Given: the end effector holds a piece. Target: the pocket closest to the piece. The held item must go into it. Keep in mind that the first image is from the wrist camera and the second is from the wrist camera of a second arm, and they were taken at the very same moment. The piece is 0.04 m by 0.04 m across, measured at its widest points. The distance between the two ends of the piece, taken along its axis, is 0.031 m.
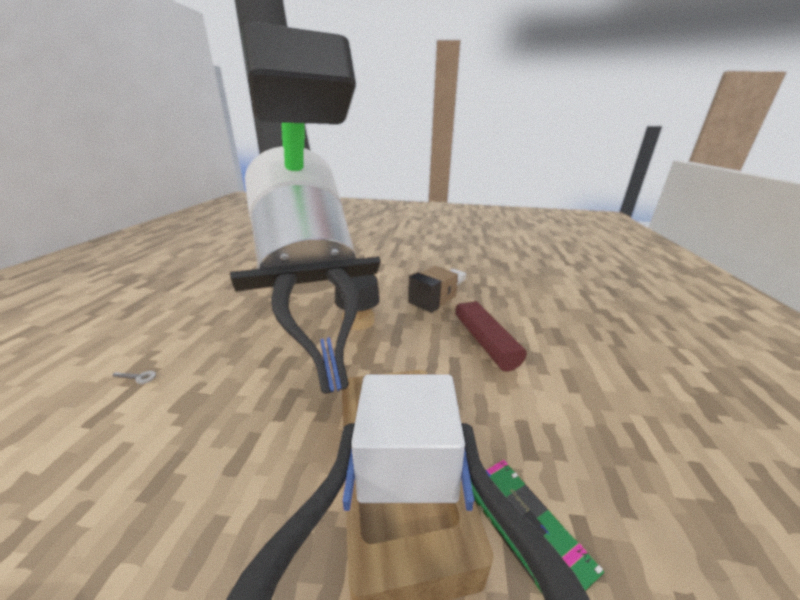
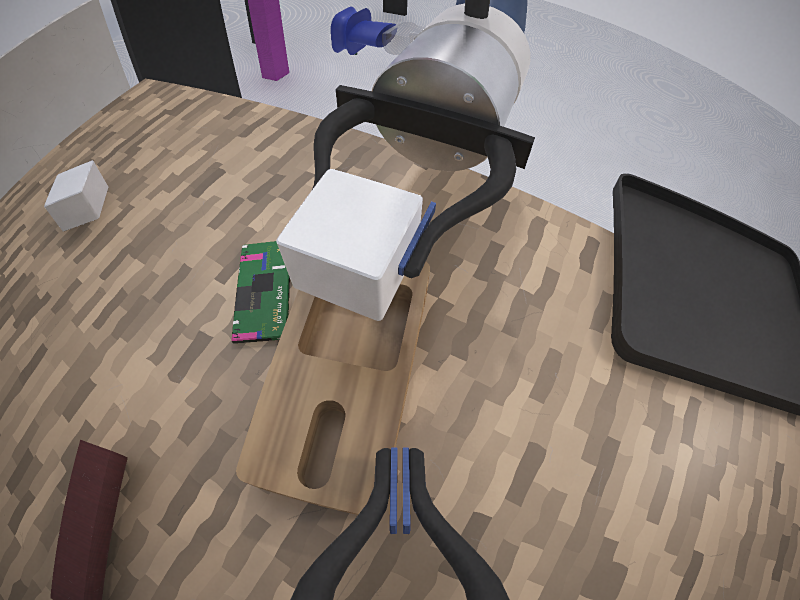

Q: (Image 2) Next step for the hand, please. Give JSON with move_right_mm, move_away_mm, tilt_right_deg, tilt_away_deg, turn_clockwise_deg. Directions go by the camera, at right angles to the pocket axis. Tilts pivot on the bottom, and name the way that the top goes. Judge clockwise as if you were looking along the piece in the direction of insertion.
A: {"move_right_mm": -2.8, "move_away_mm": -6.9, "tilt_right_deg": 0, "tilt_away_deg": 3, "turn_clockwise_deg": -11}
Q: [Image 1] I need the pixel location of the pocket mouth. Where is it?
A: (404, 486)
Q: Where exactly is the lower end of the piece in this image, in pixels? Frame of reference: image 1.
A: (408, 459)
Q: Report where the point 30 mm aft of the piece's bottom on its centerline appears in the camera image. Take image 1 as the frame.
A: (408, 407)
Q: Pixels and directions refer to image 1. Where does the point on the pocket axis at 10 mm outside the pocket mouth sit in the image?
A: (404, 473)
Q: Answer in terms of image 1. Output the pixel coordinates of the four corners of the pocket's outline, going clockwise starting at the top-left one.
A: (355, 453), (435, 441), (462, 525), (361, 546)
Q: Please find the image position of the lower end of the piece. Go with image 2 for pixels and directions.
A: (356, 265)
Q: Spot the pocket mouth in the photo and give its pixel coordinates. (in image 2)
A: (356, 318)
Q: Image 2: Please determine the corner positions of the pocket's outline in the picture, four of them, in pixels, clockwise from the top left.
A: (324, 271), (414, 286), (395, 373), (295, 352)
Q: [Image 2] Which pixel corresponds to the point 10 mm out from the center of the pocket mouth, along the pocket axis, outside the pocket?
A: (355, 307)
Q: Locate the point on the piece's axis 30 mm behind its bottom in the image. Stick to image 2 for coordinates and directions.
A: (351, 218)
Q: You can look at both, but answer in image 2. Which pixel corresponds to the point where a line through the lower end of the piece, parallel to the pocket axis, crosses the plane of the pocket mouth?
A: (360, 305)
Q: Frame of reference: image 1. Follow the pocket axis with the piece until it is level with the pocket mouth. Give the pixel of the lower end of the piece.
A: (406, 501)
